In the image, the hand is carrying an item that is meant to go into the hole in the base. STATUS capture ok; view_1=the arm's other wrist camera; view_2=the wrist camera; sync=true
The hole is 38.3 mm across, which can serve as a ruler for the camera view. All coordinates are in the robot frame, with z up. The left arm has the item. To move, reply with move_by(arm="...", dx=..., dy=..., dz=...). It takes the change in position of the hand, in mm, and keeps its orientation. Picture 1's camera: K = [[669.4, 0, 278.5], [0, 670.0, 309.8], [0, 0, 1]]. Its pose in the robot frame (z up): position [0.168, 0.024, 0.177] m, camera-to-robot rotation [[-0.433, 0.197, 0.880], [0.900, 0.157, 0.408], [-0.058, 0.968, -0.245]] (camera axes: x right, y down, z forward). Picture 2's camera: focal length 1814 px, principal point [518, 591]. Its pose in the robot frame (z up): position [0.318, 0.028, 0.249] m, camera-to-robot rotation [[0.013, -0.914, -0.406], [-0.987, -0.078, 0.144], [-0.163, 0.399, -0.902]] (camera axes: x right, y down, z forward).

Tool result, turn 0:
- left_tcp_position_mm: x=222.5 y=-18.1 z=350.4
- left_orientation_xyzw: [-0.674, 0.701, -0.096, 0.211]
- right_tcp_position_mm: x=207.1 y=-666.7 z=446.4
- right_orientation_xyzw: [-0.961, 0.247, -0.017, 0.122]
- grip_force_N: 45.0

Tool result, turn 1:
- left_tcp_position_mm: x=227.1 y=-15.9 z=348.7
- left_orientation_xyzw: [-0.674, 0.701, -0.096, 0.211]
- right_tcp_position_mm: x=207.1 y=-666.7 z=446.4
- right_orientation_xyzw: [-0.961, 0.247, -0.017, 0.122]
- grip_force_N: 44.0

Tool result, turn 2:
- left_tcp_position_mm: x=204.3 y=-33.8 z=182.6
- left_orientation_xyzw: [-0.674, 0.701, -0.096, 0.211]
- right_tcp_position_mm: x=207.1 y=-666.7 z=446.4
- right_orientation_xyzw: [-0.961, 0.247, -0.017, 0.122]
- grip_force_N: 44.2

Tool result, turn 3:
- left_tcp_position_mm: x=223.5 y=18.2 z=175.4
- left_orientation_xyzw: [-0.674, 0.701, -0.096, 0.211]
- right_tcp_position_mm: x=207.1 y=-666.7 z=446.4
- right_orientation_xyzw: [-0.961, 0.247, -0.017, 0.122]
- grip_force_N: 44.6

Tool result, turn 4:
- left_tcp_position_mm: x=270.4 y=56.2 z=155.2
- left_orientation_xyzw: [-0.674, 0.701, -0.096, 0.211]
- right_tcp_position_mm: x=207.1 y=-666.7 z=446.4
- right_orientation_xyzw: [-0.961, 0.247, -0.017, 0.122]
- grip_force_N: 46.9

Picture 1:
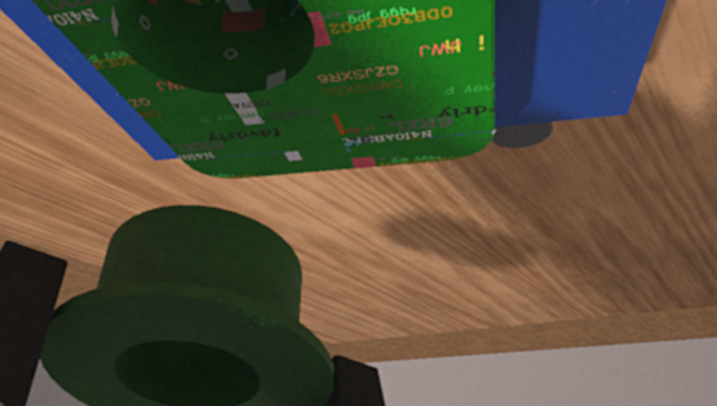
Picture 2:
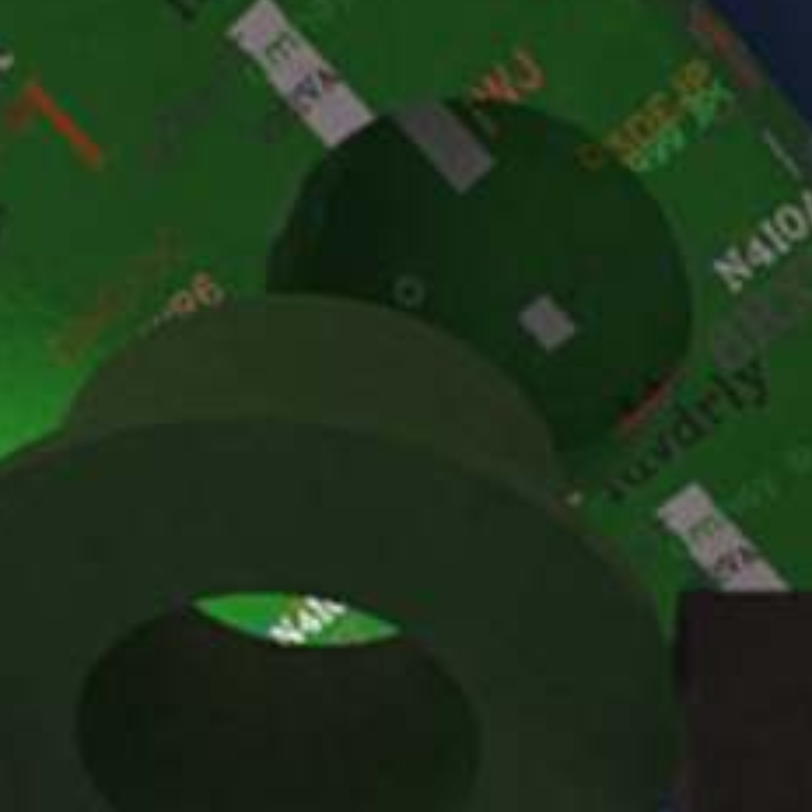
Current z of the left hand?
155.2
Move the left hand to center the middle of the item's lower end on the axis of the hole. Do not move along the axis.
move_by(arm="left", dx=0.7, dy=-2.1, dz=0.0)
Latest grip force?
46.9 N
